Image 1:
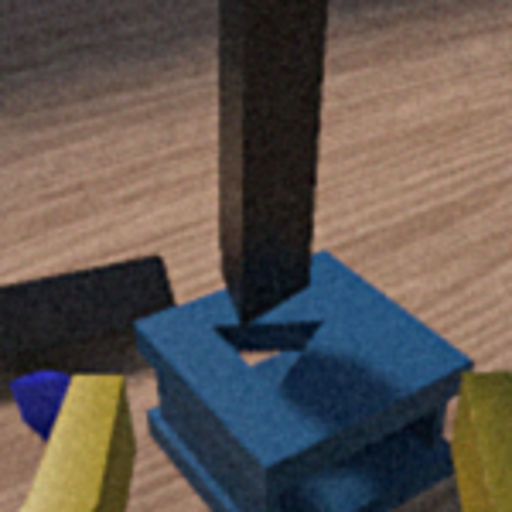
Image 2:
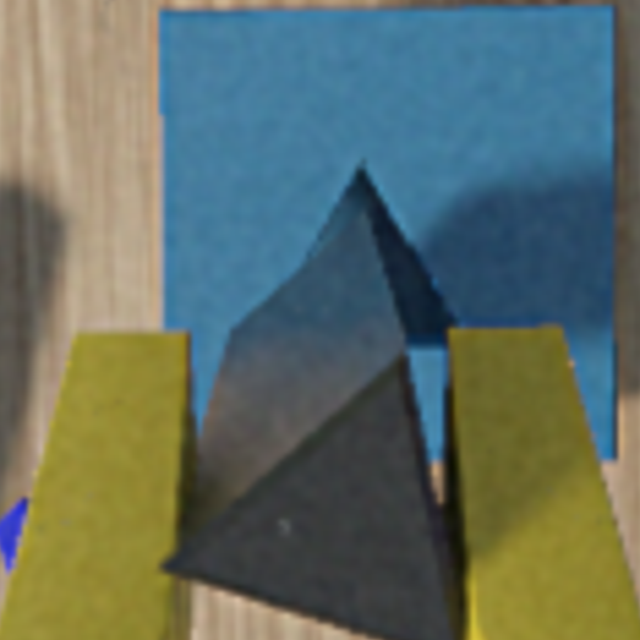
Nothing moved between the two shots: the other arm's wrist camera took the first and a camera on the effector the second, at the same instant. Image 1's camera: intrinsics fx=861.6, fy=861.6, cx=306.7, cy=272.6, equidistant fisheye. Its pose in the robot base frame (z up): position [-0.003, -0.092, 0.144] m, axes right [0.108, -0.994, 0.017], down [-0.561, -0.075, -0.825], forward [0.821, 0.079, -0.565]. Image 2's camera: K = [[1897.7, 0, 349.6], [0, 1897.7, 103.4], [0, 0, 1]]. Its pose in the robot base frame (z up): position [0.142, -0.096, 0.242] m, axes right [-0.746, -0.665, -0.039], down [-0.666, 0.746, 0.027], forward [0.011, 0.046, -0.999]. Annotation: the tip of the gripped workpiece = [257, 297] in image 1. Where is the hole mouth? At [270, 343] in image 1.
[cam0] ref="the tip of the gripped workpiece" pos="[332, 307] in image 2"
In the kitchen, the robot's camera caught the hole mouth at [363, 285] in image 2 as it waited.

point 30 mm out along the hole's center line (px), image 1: [268, 215]
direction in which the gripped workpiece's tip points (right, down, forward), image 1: [-0.05, 0.80, 0.60]
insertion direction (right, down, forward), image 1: [-0.02, 0.82, 0.57]
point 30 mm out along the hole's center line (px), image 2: [353, 325]
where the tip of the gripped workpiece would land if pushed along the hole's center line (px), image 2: [336, 295]
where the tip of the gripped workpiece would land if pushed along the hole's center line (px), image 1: [257, 338]

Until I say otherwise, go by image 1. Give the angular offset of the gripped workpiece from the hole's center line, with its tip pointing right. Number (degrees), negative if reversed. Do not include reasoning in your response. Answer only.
-2

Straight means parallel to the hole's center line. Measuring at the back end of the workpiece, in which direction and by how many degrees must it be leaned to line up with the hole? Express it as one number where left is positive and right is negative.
+2°

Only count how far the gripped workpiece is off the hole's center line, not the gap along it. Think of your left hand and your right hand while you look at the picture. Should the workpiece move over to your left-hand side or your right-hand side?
It should move over to the right-hand side.

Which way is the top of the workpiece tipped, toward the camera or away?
toward

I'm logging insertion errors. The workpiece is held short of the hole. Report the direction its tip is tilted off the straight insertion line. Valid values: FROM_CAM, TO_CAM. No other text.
FROM_CAM

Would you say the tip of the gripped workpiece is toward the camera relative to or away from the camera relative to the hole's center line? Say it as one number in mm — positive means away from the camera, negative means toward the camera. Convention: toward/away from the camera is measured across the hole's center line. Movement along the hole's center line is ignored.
1.9

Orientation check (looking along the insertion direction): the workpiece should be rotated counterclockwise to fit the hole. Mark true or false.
True

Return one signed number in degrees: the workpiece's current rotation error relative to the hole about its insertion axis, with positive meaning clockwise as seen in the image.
19

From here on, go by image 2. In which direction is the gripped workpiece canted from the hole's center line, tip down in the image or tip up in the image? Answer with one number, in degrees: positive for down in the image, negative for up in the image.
0
